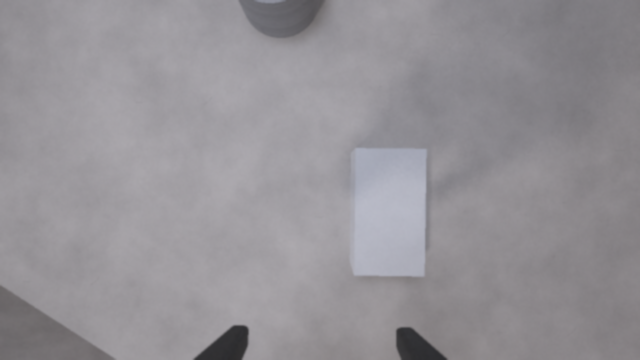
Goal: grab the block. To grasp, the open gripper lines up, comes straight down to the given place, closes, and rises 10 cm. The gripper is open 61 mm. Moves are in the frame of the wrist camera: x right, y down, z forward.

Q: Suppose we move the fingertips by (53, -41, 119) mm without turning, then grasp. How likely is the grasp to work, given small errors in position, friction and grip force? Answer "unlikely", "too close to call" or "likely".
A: likely

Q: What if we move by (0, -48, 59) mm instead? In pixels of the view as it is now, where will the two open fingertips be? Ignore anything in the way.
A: (272, 207) and (370, 208)

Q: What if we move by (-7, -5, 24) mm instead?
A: (245, 301) and (368, 302)
